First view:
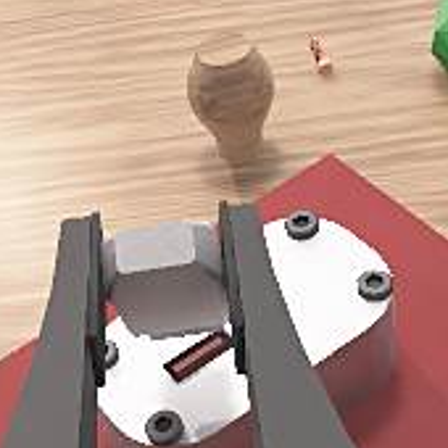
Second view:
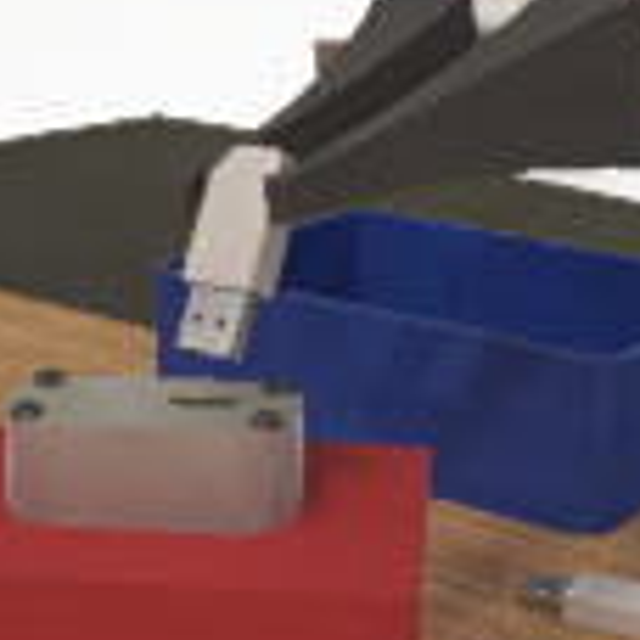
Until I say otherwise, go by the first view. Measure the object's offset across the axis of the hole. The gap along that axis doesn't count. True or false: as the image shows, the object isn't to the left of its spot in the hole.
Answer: False
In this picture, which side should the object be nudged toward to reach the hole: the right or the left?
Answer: It should be nudged toward the right.
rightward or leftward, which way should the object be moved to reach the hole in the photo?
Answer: rightward
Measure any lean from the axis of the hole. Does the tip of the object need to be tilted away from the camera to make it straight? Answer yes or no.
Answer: no
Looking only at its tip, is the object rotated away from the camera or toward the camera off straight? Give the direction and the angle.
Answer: Away from the camera, 24.9°
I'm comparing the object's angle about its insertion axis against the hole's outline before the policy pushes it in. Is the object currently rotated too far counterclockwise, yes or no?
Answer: No.
